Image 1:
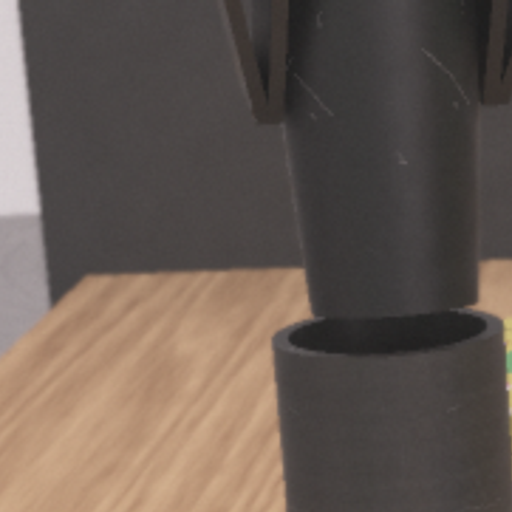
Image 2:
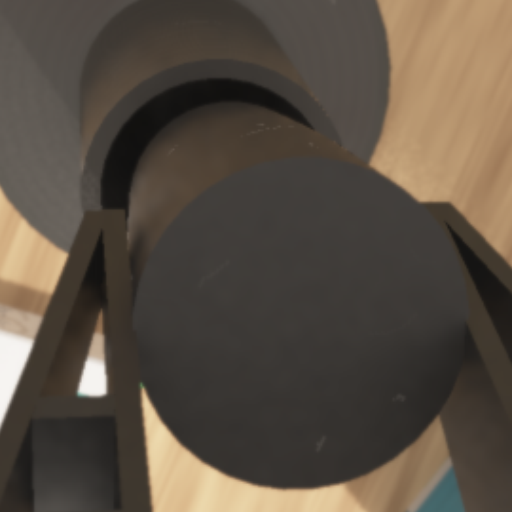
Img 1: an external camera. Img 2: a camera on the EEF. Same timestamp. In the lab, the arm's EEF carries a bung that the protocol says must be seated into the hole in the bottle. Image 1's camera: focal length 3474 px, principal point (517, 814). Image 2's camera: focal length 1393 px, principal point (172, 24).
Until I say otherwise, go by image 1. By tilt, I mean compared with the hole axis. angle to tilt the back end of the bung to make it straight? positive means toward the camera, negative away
+6°
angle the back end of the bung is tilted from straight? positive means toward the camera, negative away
-6°
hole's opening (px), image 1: (387, 331)
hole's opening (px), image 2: (215, 191)
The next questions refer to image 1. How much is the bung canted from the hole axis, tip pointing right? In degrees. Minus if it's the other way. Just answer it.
0
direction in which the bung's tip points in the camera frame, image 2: [-0.09, -0.09, 0.99]
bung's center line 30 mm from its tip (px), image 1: (375, 53)
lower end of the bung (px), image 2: (229, 200)
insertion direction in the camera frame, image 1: [0.06, 0.94, 0.35]
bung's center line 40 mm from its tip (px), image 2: (298, 318)
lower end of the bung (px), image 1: (395, 307)
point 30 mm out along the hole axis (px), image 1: (369, 80)
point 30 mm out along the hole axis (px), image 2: (251, 302)
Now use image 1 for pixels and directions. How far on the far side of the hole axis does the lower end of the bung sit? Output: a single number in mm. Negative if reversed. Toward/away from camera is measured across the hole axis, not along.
0
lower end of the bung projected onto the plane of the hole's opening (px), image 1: (396, 330)
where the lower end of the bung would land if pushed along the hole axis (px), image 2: (226, 192)
